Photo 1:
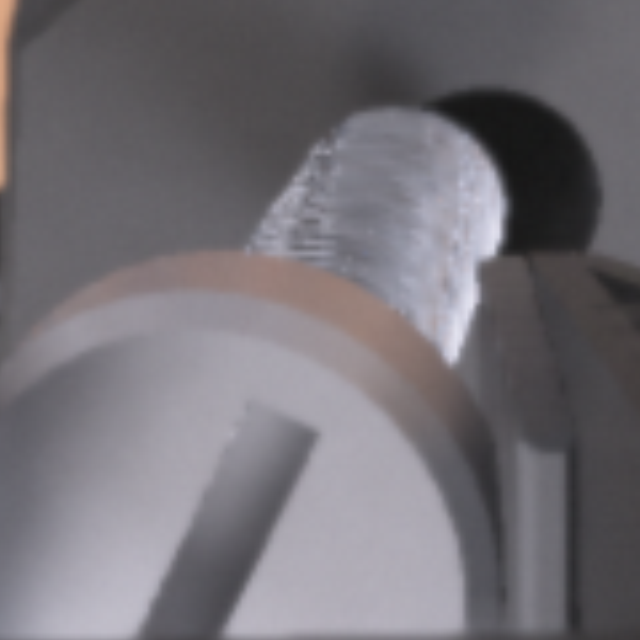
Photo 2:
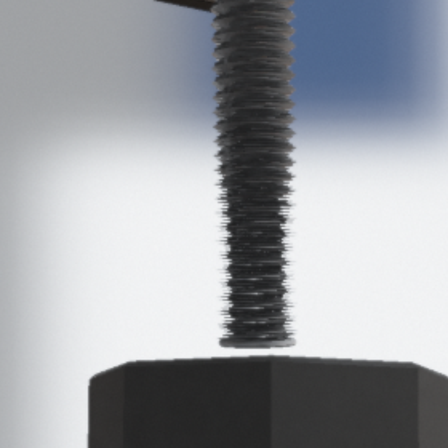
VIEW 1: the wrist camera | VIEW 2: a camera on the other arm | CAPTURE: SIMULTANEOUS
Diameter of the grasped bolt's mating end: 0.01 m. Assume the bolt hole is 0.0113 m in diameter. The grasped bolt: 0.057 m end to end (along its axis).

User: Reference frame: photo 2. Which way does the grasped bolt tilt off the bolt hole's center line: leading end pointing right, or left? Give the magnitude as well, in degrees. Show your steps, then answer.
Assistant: Leading end at (257, 345)
30 mm back along its center line: (254, 91)
If it were straight, that would be at (258, 104)
The difference has a component of 5.1 px left
At about 8.28 px/mm, that's 5.1 / 8.28 = 0.6 mm
Its tail end leans asin(0.6 / 30) = 1° that way, so its leading end points right
=> Right, 1°
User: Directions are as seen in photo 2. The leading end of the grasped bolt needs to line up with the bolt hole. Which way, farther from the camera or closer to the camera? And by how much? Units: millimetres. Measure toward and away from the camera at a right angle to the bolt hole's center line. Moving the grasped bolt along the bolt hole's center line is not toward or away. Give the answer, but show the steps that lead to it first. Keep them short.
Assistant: Photo 2: leading end at (257, 345), bolt hole at (248, 376)
Photo 1: leading end at (400, 206), bolt hole at (486, 199)
Let g be the gap along the axis, d the offset away from photo 2's camera, and s the offset to the right in photo 2
s ≈ 1.1 mm
In photo 2 it looks 3.7 mm out along the axis: 1.0 g - 0.09 d = 3.7
In photo 1 it looks -4.0 mm across the axis (right is positive): 0.78 d - 0.62 s = -4.0
Solving: g = 3.3 mm, d = -4.3 mm
=> Farther, 4.3 mm
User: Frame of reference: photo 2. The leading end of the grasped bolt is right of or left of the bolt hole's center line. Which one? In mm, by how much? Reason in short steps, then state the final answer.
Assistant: Leading end at (257, 345), bolt hole at (248, 376)
Gap along the axis ≈ 3.3 mm
Pushed straight in, it lands at (257, 372)
Its miss has a component of 8.8 px right
Scale that way ≈ 8.11 px/mm
Offset = 8.8 / 8.11 = 1.1 mm
=> Right, 1.1 mm
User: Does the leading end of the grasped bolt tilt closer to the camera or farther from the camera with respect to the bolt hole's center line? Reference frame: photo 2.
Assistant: Farther
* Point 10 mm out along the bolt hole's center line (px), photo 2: (249, 296)
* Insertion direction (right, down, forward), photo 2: [0.00, 1.00, -0.07]
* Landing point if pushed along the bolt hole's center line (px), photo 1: (396, 184)
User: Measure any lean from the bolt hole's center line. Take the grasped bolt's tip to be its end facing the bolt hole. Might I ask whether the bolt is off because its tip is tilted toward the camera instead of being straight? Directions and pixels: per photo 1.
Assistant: No
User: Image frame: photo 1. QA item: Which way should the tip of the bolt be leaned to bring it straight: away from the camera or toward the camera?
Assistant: The tip should be leaned 8° toward the camera.
